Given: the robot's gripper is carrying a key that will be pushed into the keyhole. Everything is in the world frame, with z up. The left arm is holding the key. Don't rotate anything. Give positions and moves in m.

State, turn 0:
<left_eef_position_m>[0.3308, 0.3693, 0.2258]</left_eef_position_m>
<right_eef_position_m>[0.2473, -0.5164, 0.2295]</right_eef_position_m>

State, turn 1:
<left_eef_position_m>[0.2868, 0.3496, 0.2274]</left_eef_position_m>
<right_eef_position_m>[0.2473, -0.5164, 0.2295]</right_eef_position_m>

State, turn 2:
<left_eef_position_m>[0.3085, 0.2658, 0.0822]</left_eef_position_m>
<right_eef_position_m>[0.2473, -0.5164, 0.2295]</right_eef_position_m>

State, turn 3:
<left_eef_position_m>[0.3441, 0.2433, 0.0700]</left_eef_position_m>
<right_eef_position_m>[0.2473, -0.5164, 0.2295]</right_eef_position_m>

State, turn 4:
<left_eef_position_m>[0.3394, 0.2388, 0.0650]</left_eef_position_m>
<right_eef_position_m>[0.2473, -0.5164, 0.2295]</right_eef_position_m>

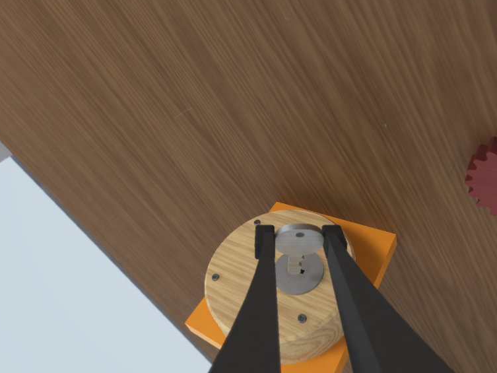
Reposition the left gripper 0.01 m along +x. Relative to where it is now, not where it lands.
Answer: [0.0100, 0.0000, 0.0000]
